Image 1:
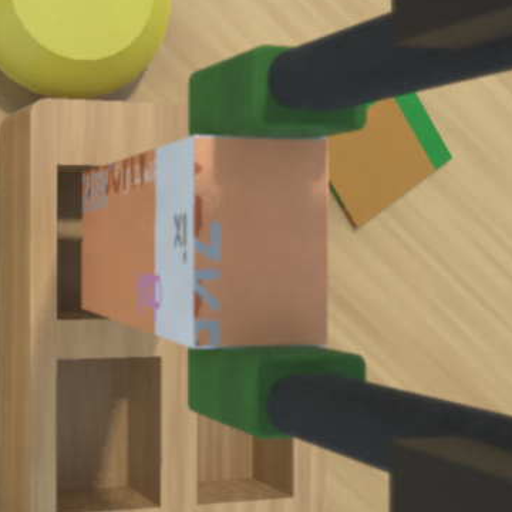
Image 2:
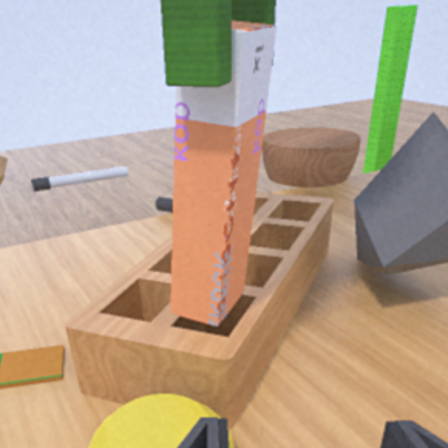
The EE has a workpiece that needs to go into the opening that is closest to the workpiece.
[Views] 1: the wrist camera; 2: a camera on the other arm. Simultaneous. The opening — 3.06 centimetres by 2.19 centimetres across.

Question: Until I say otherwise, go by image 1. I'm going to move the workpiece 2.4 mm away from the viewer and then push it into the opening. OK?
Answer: No. That move goes the wrong way. Swing the workpiece's back end 6° away from the viewer, pivoting on its tip. Move the workpiece 2.4 mm toward the viewer. Then guide it straight in.
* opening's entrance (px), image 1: (109, 242)
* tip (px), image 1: (126, 240)
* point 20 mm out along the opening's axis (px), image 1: (142, 242)
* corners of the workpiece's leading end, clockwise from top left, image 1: (82, 173), (170, 174), (169, 307), (81, 308)
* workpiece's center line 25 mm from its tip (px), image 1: (155, 241)
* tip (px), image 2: (208, 302)
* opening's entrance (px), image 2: (215, 310)
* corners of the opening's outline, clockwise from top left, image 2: (203, 288), (256, 296), (228, 337), (170, 326)
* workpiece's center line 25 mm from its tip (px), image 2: (213, 237)
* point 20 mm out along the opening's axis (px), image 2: (213, 259)
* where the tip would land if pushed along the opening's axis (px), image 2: (208, 310)
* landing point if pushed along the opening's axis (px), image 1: (121, 240)

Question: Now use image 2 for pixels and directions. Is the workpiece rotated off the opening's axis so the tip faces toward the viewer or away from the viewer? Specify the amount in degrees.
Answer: 2° away

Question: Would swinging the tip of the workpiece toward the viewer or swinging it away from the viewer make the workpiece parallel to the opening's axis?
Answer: toward
